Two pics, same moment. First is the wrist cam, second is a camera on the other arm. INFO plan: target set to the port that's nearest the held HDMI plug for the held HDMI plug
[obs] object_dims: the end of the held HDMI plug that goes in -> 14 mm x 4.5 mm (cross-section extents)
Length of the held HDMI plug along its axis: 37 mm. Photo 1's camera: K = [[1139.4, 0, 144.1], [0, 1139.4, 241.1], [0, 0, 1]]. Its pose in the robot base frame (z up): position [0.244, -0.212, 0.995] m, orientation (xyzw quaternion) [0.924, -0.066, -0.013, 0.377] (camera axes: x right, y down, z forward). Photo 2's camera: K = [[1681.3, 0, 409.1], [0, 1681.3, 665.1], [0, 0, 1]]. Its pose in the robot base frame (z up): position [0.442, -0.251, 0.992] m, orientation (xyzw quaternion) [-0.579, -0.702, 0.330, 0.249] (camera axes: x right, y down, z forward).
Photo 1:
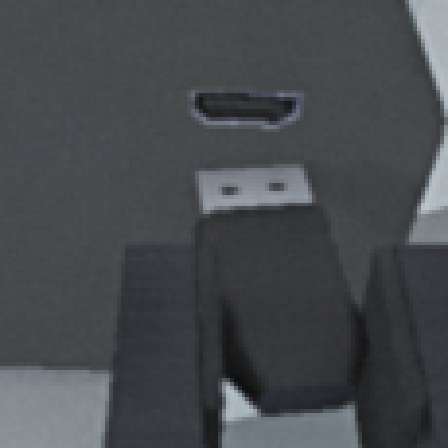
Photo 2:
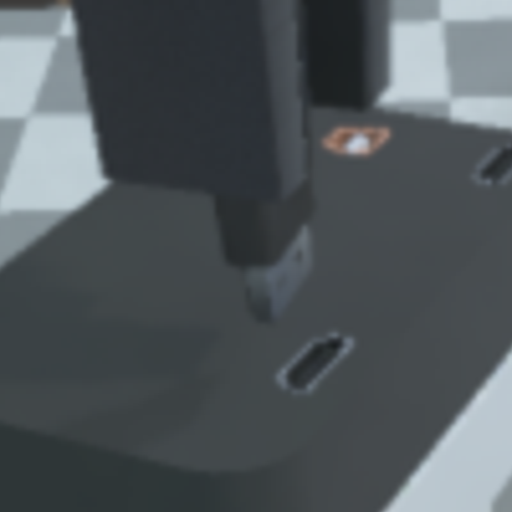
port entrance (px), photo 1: (244, 108)
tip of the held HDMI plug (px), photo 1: (246, 179)
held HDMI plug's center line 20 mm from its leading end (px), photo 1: (276, 289)
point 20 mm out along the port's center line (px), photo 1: (258, 207)
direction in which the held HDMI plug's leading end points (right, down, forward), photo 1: [-0.11, -0.70, 0.71]
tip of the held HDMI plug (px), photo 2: (278, 294)
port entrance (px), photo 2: (313, 362)
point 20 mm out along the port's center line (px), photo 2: (302, 228)
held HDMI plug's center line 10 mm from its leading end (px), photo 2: (269, 228)
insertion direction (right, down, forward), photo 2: [0.03, 0.75, 0.66]
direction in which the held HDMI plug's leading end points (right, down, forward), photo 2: [0.07, 0.69, 0.72]
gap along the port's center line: 9.7 mm
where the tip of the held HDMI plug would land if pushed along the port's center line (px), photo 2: (284, 356)
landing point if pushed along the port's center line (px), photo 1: (240, 133)

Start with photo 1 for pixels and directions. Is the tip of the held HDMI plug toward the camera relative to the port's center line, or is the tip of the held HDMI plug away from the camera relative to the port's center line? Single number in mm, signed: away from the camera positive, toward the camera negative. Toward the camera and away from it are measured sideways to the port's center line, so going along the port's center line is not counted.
4.4

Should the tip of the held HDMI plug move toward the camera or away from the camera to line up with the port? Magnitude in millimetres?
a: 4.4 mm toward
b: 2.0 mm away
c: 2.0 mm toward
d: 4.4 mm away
a

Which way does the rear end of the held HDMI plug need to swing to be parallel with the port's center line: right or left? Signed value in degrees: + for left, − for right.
5

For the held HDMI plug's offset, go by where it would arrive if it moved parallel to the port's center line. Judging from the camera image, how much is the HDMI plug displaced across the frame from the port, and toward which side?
1.0 mm toward the left

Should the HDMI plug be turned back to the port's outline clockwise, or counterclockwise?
clockwise

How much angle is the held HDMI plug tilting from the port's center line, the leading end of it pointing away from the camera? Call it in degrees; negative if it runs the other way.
-1
